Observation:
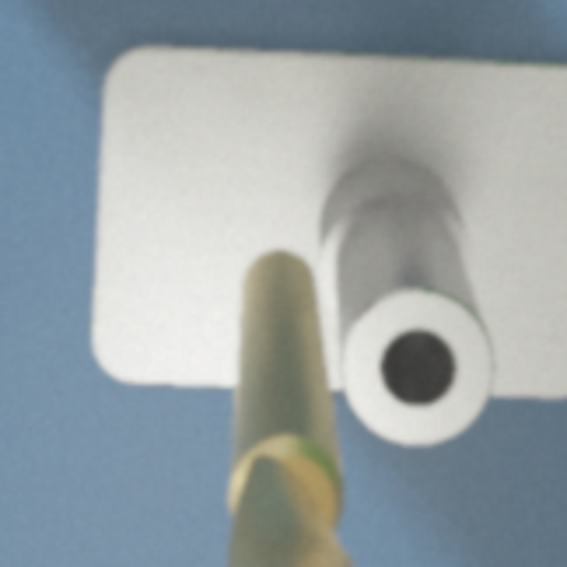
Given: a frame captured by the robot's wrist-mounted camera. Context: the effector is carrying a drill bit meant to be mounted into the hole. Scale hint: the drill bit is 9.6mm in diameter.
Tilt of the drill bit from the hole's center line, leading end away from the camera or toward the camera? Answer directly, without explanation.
away
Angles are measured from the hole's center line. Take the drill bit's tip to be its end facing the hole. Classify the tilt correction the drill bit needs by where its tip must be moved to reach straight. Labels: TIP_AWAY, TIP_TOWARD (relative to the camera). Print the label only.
TIP_TOWARD
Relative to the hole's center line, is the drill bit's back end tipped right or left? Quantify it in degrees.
right, 3°
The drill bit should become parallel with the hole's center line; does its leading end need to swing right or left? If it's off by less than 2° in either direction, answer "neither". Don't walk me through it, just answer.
right
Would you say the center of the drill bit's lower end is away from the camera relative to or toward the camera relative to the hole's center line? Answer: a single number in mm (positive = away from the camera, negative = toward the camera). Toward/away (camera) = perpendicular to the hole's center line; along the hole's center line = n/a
-14.6
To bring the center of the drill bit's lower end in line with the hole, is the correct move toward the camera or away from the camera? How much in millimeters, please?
away, 14.6 mm
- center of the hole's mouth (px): (418, 368)
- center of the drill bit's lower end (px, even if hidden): (278, 286)
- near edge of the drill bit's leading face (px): (275, 253)
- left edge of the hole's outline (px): (378, 371)
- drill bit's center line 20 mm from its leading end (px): (282, 370)
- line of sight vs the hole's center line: 32°
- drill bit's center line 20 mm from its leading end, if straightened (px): (274, 390)
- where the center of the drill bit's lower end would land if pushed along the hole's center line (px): (279, 266)
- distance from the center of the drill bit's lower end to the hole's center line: 22.1 mm
